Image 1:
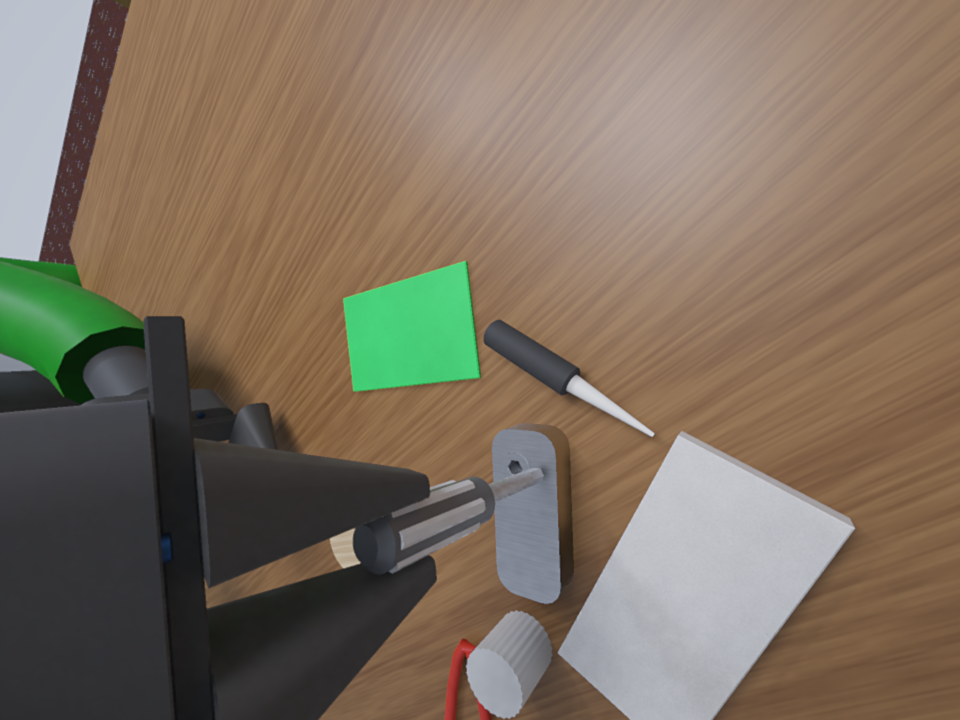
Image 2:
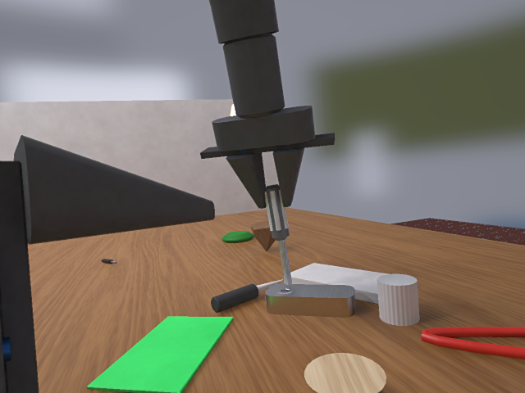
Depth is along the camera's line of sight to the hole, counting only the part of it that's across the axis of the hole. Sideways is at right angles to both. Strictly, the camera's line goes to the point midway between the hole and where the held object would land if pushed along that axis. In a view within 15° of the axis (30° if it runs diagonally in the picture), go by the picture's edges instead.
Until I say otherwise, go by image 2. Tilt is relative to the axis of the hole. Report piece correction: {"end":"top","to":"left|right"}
{"end":"top","to":"right"}

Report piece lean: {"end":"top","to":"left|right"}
{"end":"top","to":"left"}

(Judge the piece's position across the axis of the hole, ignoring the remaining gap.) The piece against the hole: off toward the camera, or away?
away

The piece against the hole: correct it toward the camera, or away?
toward the camera

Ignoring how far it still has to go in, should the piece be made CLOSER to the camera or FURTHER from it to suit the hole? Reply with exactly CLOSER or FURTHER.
CLOSER

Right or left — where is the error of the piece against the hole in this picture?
Right
